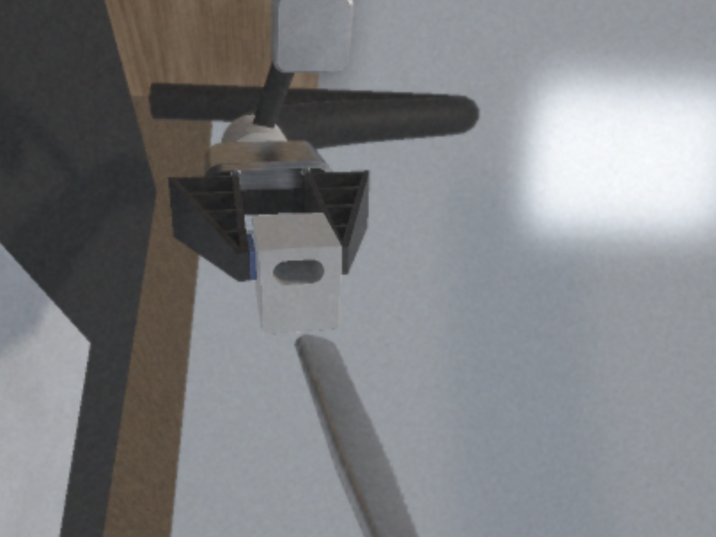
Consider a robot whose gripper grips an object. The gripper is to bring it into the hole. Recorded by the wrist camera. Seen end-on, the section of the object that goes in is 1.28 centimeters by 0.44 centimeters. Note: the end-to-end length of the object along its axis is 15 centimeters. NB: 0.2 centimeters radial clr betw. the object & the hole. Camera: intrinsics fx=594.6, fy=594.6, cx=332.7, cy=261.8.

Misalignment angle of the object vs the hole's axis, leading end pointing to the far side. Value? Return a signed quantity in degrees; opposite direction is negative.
-0.1

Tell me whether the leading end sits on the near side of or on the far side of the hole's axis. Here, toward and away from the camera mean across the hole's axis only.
far side

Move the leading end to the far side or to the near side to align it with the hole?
near side

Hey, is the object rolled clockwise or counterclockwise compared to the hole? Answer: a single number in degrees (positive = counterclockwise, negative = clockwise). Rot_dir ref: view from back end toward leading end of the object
-18.6

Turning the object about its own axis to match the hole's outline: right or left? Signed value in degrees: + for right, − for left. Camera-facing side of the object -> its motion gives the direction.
-18.6
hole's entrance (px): [298, 272]
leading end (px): [313, 339]
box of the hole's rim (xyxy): [273, 259, 324, 285]
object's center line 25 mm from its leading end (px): [332, 387]
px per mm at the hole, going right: 3.1
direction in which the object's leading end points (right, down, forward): [-0.22, -0.36, 0.91]
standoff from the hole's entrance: 28.9 mm
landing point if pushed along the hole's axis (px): [300, 297]
